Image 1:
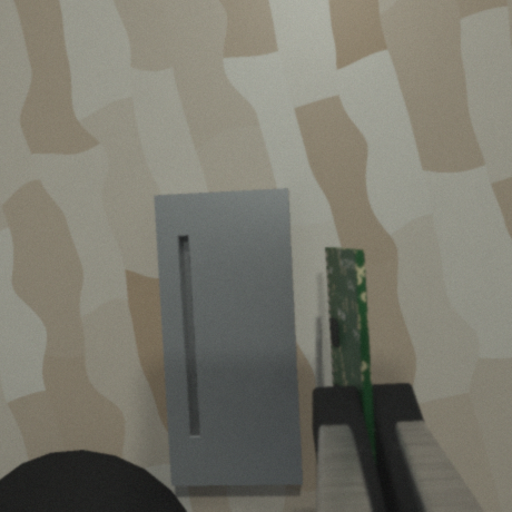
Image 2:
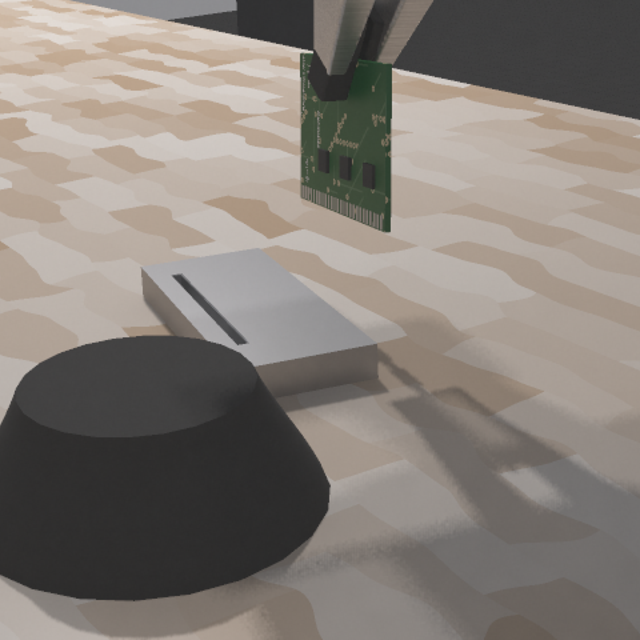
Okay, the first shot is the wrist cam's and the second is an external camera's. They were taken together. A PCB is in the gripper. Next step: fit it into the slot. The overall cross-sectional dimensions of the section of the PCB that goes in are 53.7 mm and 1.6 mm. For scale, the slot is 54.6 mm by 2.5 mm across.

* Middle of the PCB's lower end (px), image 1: (334, 363)
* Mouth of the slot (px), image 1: (188, 337)
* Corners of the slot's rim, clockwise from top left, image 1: (178, 236), (187, 236), (199, 436), (190, 436)
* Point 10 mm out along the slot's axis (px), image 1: (181, 347)
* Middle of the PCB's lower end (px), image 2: (342, 214)
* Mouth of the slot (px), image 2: (207, 306)
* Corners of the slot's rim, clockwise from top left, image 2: (172, 275), (181, 274), (247, 342), (238, 344)
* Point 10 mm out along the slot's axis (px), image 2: (205, 270)
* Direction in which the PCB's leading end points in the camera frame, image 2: [0.02, 0.99, 0.14]
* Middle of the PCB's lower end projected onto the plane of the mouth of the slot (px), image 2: (344, 286)
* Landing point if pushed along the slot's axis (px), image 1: (330, 340)
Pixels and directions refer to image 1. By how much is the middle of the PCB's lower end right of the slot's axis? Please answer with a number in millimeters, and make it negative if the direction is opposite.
37
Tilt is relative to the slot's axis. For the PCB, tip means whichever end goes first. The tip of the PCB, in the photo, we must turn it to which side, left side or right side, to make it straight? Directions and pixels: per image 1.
right
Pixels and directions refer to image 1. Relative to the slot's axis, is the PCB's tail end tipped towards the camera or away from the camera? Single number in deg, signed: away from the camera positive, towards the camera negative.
-6
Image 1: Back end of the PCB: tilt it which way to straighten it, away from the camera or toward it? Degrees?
Away from the camera, 6°
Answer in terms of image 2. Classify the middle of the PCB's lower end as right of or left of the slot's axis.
Right
